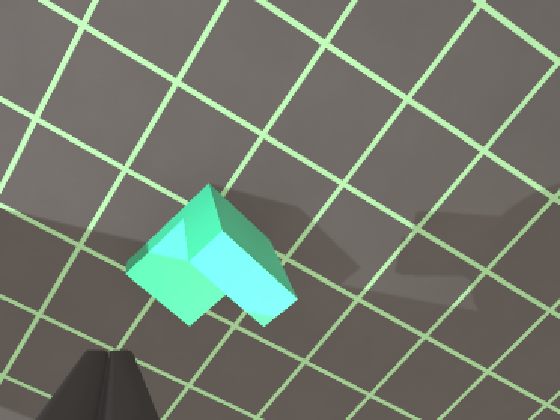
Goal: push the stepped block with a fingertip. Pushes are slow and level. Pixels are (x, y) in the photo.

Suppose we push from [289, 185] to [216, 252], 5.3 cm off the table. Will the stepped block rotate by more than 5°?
Yes
